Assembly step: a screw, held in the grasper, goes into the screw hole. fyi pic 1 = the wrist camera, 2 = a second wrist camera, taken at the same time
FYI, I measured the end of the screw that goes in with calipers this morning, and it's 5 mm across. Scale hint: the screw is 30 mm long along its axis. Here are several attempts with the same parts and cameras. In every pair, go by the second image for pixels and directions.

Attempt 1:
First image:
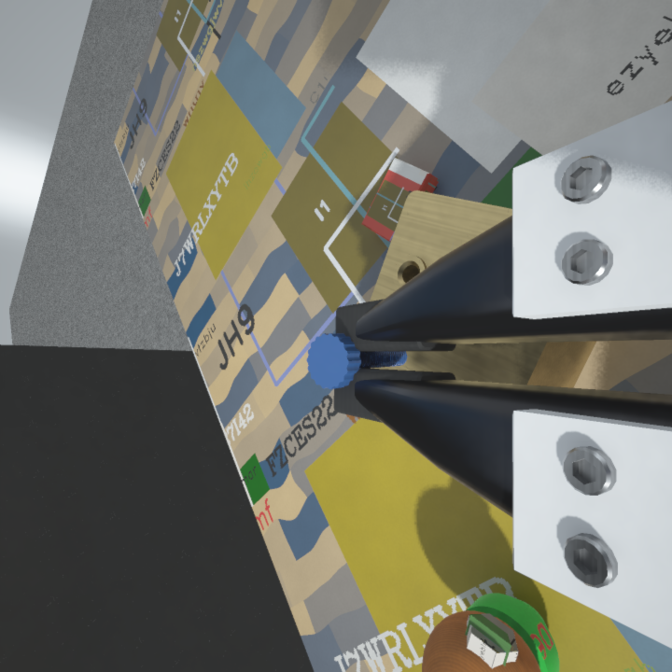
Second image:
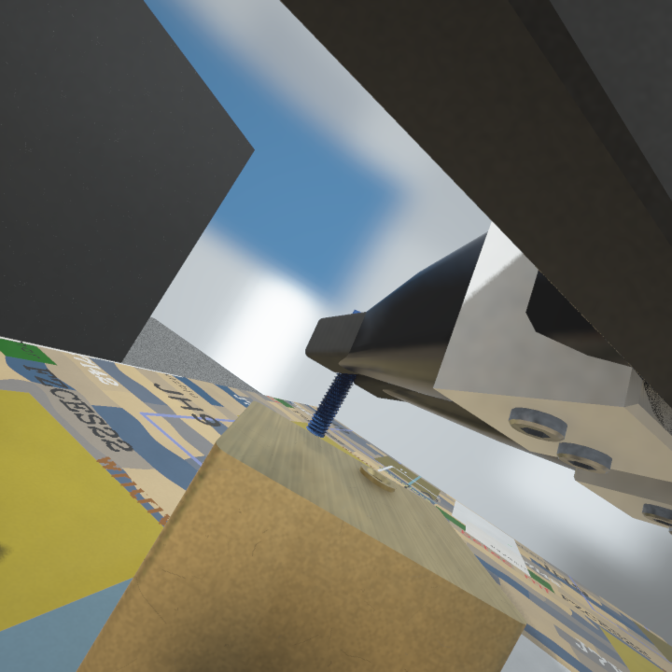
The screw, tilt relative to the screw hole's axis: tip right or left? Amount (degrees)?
1° right
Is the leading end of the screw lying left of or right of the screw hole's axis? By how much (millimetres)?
18.6 mm left
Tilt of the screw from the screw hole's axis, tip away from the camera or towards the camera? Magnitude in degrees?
4° away
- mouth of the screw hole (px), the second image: (378, 476)
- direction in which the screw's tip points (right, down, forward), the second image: [-0.49, 0.87, 0.01]

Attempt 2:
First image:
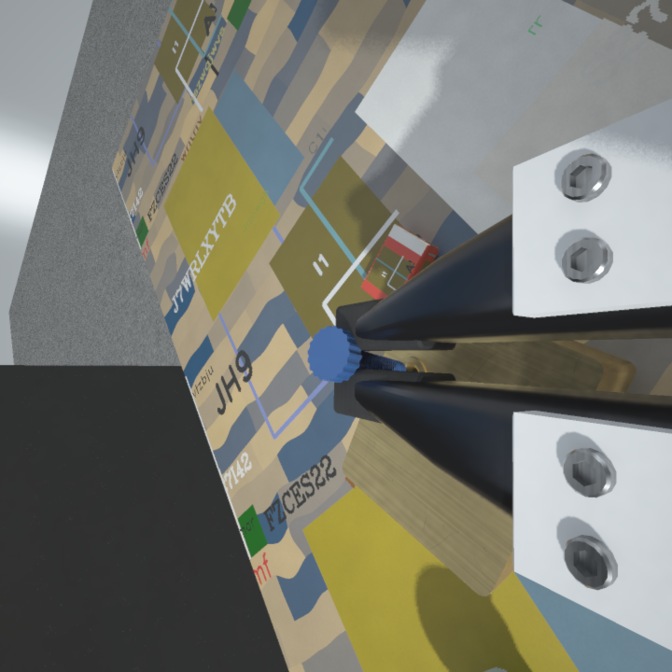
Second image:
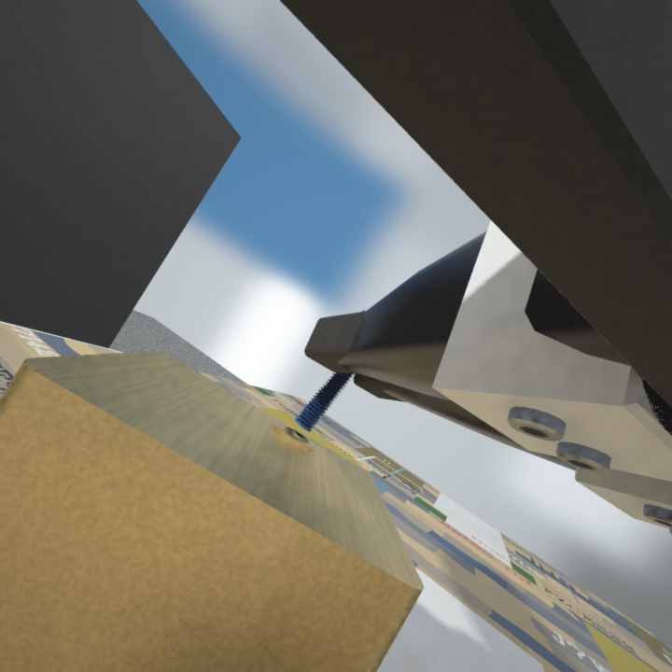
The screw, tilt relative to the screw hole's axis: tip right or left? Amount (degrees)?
8° left
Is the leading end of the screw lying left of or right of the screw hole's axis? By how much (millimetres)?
0.3 mm right
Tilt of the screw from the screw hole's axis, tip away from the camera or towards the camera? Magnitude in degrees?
1° towards
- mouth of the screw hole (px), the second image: (295, 434)
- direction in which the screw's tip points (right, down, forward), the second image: [-0.63, 0.77, -0.06]

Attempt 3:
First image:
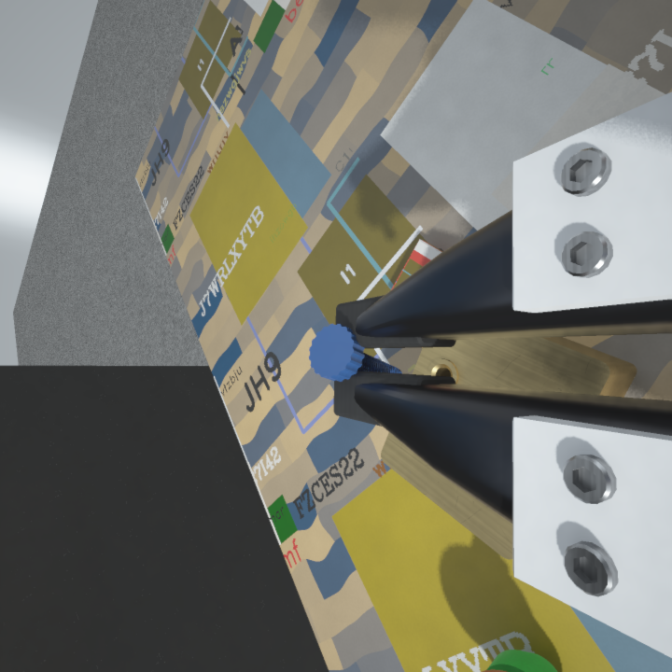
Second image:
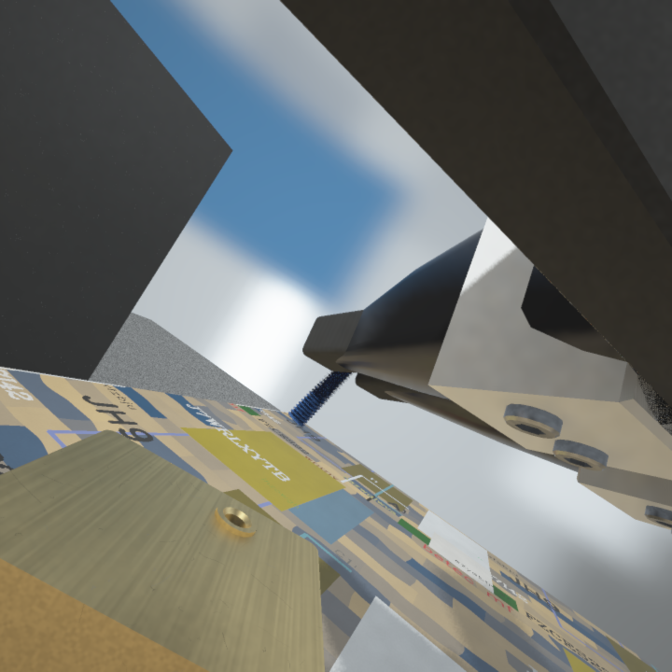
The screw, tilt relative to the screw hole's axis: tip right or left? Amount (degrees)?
14° left
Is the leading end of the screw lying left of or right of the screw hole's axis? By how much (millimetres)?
0.1 mm left
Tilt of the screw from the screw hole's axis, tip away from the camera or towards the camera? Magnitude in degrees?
0°
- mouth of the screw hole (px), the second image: (237, 517)
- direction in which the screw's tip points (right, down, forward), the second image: [-0.70, 0.71, -0.05]

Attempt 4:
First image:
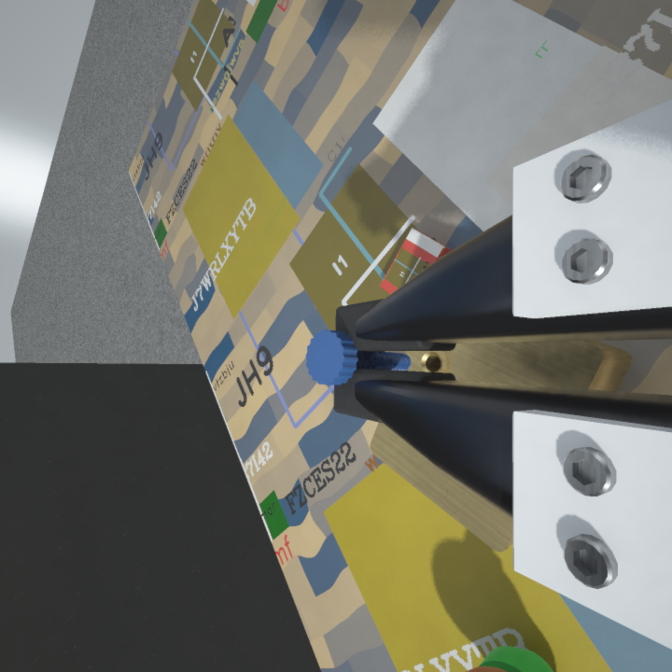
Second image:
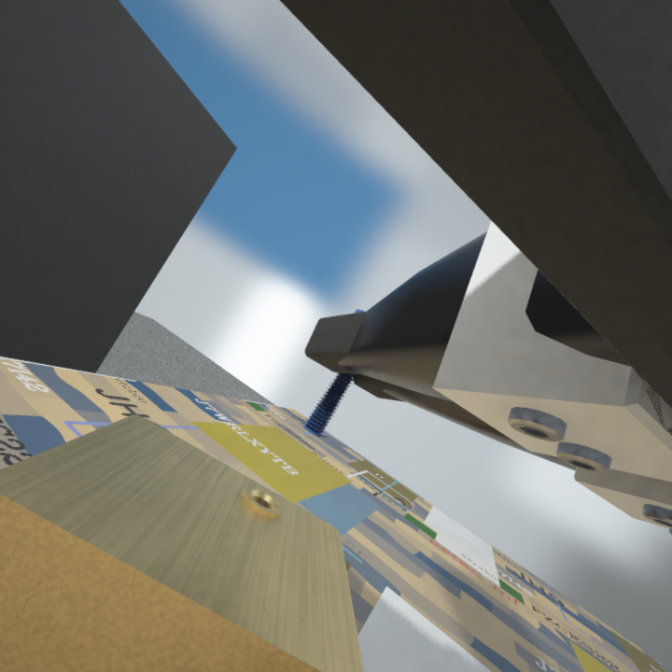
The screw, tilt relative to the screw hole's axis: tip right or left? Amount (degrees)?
1° left
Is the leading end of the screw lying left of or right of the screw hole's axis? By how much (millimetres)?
1.5 mm right
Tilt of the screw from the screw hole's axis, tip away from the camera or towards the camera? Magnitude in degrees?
2° towards
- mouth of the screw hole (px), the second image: (263, 499)
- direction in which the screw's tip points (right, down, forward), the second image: [-0.52, 0.85, -0.09]

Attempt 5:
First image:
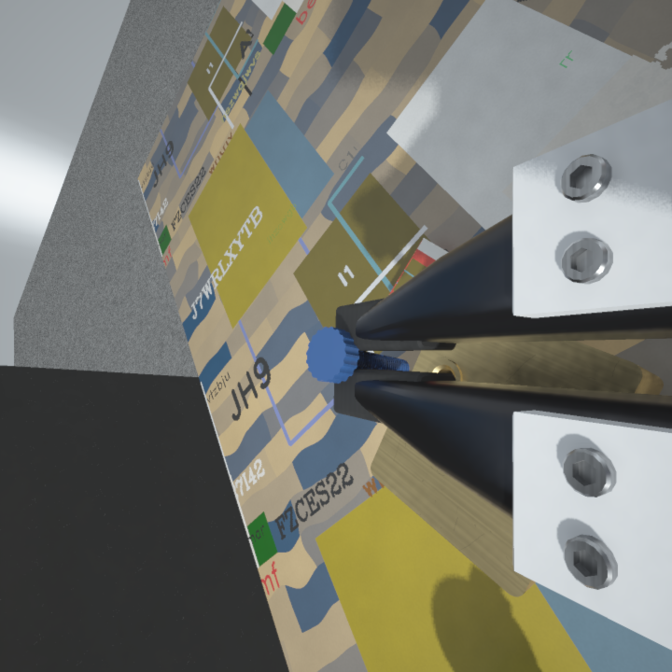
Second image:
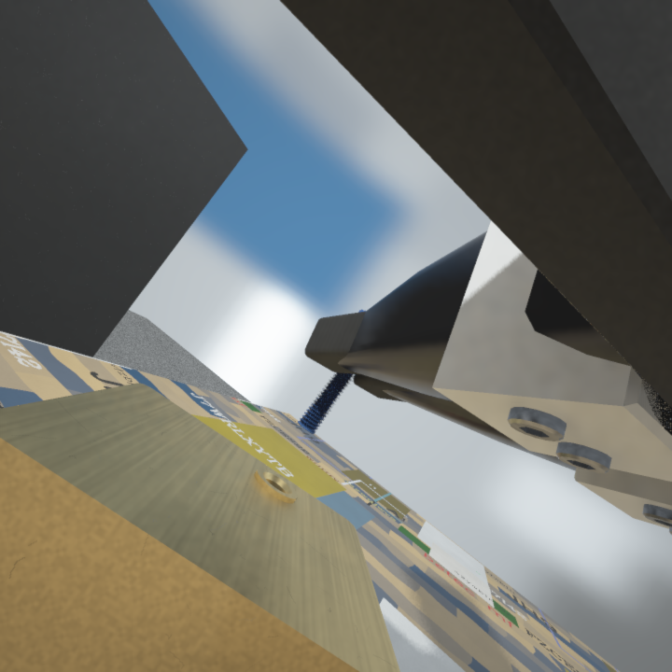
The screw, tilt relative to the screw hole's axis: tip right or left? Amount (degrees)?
2° left
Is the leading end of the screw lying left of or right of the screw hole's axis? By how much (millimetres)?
1.7 mm left
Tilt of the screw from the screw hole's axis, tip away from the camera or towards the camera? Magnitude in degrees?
1° towards
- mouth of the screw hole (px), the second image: (277, 482)
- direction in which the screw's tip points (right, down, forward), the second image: [-0.59, 0.80, -0.10]
